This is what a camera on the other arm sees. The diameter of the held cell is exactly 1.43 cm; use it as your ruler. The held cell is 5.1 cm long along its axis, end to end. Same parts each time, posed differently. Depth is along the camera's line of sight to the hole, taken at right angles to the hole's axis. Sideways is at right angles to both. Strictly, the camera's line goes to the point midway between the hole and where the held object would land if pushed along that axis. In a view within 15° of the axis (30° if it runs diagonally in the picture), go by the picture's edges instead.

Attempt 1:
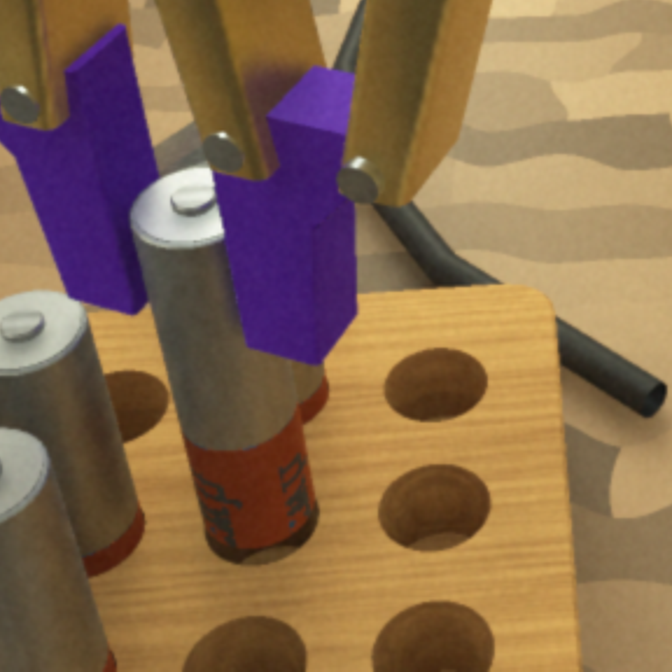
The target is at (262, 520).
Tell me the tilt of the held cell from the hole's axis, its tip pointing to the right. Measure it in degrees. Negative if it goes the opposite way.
0

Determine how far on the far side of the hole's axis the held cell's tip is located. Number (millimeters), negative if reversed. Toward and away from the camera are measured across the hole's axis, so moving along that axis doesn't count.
0.0
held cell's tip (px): (259, 506)
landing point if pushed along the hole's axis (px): (262, 520)

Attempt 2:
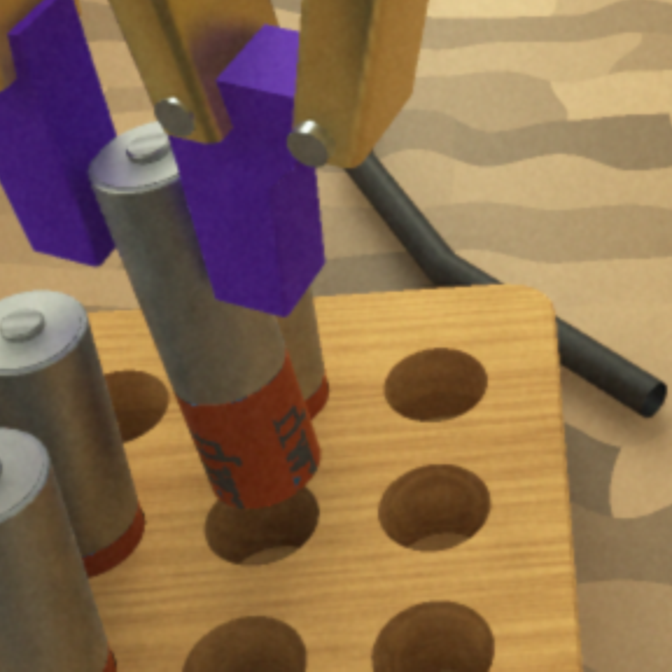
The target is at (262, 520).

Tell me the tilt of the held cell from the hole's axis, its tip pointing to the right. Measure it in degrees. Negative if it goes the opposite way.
6

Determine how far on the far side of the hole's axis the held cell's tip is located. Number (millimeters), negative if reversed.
2.1
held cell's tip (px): (267, 468)
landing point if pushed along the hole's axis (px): (274, 504)

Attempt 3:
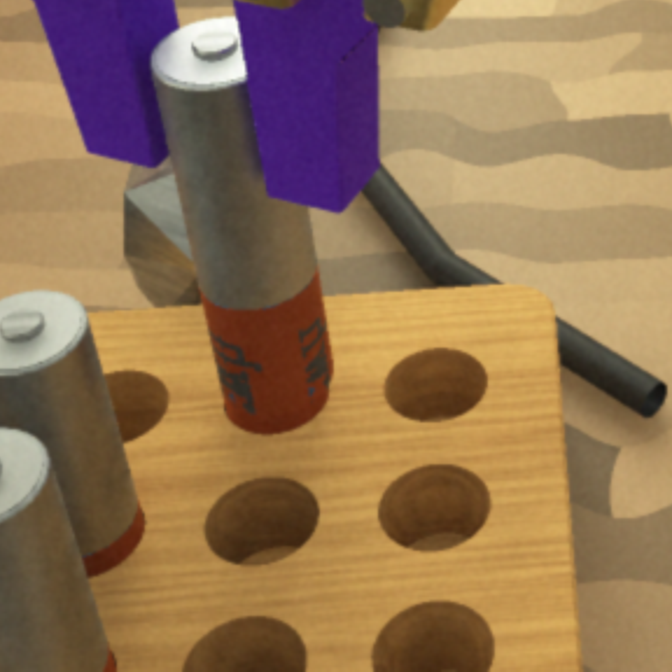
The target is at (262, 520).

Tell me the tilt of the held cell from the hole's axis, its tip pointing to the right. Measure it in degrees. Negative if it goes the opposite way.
0

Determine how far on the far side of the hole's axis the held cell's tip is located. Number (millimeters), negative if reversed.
6.9
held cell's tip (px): (277, 376)
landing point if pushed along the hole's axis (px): (295, 471)

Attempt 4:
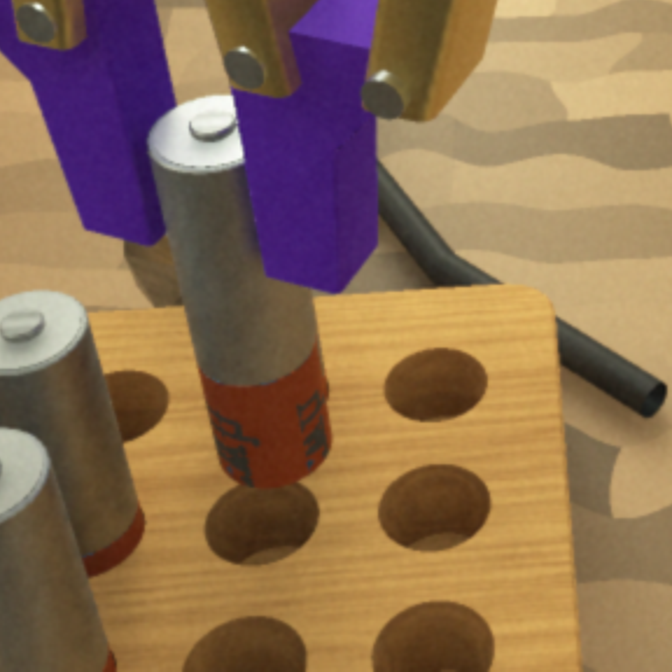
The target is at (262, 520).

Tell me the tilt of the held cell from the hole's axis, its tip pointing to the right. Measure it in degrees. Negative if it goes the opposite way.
0

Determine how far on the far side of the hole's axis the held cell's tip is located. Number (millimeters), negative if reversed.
1.2
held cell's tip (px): (275, 447)
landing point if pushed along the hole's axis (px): (287, 506)

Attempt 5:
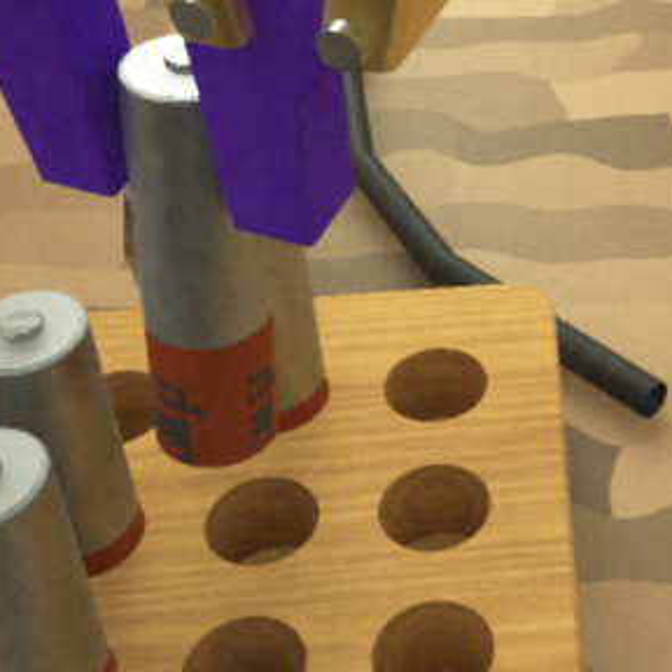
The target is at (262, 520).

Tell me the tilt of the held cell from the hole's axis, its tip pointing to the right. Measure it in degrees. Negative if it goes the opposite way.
-6

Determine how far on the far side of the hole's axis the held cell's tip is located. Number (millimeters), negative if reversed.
-4.3
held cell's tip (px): (218, 428)
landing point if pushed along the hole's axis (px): (245, 550)
